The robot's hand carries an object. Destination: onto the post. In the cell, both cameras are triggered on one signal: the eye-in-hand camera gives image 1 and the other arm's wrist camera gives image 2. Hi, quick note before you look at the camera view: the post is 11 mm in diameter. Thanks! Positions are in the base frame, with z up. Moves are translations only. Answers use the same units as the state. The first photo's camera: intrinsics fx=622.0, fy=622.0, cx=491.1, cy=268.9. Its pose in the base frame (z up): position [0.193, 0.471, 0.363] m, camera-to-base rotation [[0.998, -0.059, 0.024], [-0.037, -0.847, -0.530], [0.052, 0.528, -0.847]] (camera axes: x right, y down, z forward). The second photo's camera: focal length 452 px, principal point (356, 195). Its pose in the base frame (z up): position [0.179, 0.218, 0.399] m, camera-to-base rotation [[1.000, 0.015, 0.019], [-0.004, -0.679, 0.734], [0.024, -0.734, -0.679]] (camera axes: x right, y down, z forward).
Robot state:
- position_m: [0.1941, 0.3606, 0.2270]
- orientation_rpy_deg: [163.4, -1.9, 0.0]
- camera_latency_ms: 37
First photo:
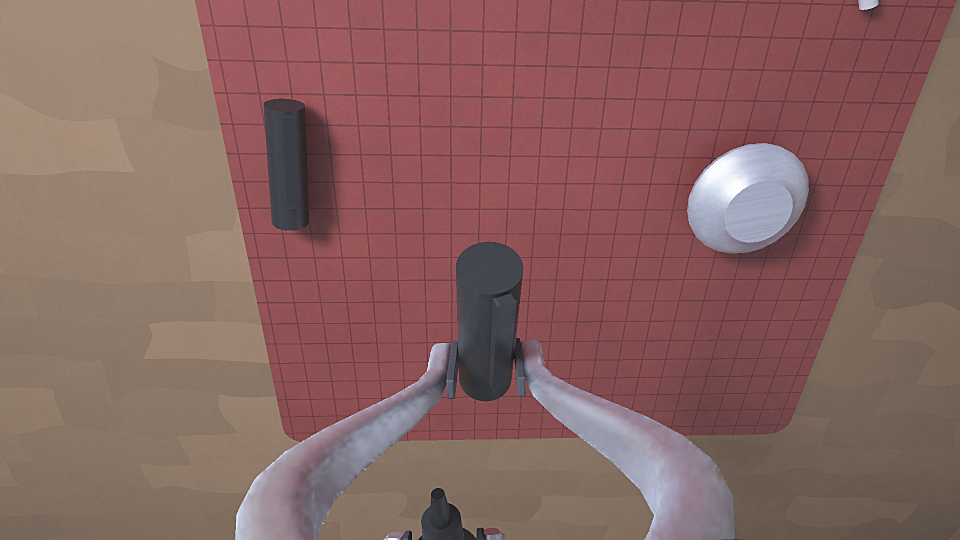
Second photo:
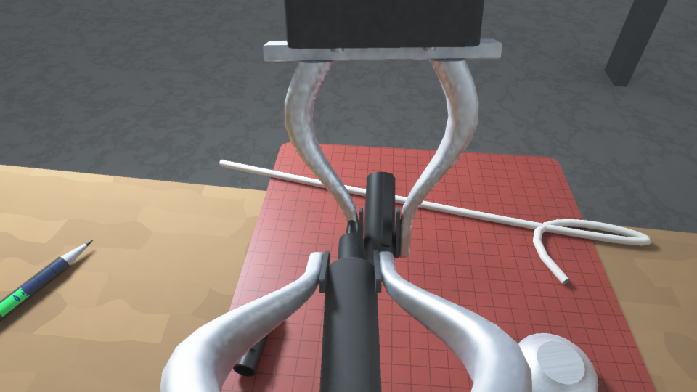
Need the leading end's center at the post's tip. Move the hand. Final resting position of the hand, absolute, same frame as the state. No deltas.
[0.1809, 0.3576, 0.2635]

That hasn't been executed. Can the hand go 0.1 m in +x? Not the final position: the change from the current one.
[0.1000, 0.0000, 0.0000]
